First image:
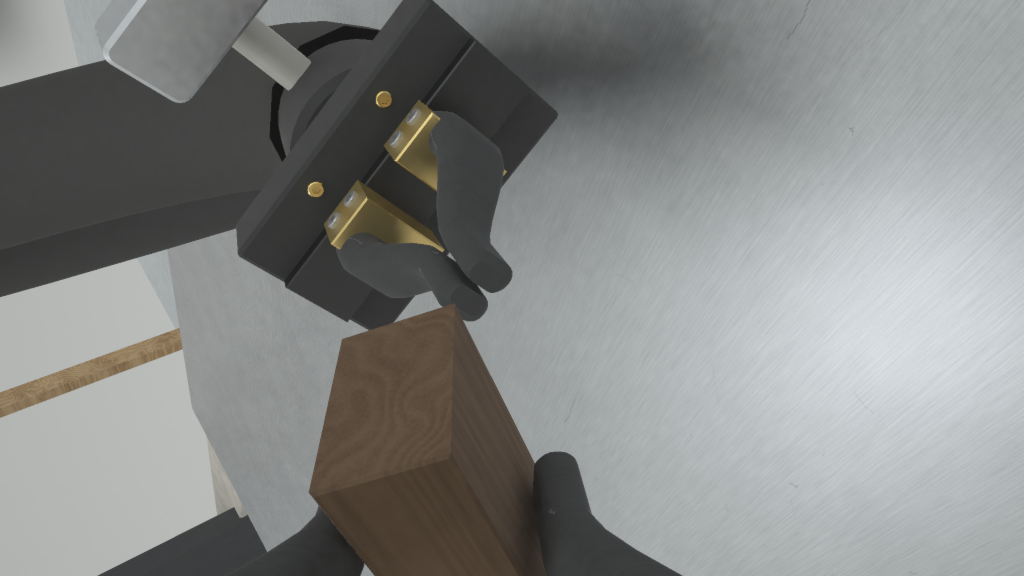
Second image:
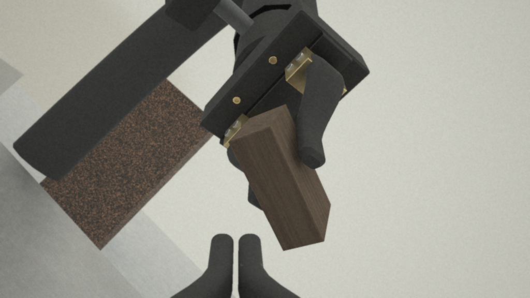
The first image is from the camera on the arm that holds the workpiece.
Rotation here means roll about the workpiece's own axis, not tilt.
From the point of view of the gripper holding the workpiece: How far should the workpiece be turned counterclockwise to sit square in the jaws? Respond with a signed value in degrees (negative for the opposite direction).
-22.6
